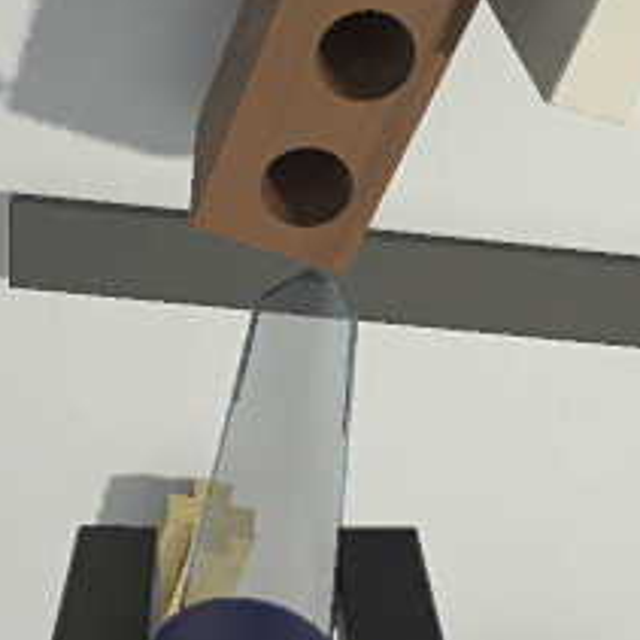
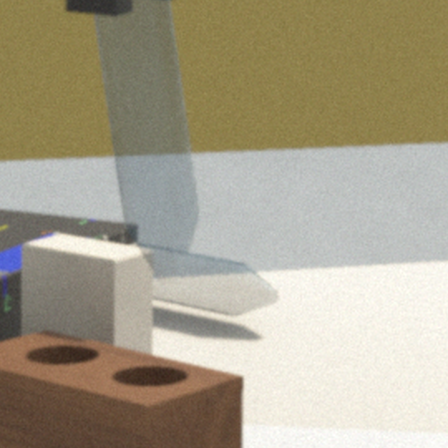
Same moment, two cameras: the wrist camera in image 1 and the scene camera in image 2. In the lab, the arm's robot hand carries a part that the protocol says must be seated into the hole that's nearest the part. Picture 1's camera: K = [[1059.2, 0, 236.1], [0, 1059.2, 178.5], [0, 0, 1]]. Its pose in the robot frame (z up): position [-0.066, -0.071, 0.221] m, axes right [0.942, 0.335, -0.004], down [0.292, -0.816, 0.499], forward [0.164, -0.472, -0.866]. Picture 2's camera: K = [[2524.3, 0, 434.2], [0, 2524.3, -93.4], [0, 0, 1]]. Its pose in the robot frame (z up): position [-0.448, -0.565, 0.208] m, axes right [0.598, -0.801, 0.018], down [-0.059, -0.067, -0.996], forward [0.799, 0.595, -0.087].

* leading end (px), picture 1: (312, 279)
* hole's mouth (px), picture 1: (306, 188)
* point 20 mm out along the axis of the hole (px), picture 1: (312, 245)
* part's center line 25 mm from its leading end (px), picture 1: (298, 358)
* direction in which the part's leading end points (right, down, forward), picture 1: [0.15, -0.41, 0.90]
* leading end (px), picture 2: (171, 283)
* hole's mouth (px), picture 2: (150, 376)
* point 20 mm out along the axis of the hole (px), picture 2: (150, 292)
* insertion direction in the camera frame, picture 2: [-0.02, 1.00, 0.09]
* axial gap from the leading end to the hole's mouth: 23 mm
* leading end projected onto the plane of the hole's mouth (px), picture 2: (170, 378)
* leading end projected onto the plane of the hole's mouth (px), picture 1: (305, 211)

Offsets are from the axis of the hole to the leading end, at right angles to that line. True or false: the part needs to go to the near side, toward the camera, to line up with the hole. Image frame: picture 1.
True

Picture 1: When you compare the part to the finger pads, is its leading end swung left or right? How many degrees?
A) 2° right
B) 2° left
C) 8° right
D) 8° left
C

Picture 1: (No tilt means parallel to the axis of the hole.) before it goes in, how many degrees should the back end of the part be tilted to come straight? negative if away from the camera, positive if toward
-6°

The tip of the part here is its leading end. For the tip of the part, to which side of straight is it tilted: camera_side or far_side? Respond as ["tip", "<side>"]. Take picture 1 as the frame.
["tip", "far_side"]

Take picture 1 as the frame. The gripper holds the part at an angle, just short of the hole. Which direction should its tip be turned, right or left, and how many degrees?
Left, 7 degrees

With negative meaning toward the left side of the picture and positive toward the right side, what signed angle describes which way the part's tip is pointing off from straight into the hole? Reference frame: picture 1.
+7°
